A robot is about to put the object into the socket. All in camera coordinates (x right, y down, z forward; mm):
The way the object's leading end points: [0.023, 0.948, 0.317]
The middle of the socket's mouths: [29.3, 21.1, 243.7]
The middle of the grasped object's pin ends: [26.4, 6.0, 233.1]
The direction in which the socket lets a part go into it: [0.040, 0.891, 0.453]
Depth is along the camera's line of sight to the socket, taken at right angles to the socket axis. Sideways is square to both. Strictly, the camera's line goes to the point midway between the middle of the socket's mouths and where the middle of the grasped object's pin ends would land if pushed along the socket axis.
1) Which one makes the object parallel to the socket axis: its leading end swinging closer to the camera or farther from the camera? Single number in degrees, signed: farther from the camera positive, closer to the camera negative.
9

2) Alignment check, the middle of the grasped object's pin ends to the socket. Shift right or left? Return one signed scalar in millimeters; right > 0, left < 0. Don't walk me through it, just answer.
1.9

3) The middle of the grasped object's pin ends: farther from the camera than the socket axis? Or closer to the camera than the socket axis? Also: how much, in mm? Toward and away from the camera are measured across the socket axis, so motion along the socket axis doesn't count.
2.9 mm closer

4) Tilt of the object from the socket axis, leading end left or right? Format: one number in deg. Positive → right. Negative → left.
0
